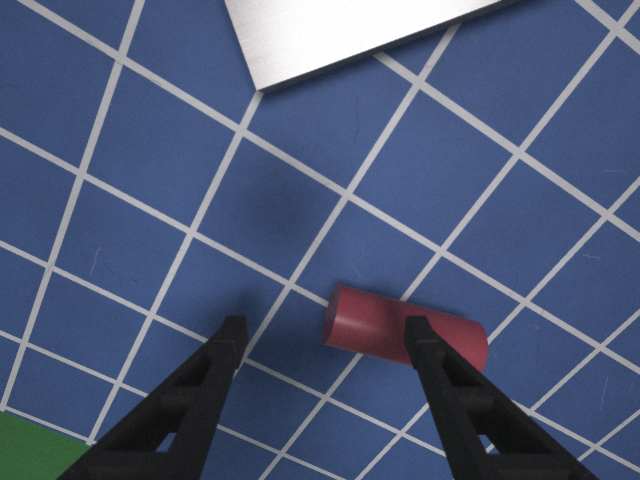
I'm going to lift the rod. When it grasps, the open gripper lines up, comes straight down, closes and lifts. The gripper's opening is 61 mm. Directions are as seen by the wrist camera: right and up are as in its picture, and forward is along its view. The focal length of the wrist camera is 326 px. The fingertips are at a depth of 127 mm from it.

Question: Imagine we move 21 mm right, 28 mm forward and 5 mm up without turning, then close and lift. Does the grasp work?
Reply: No
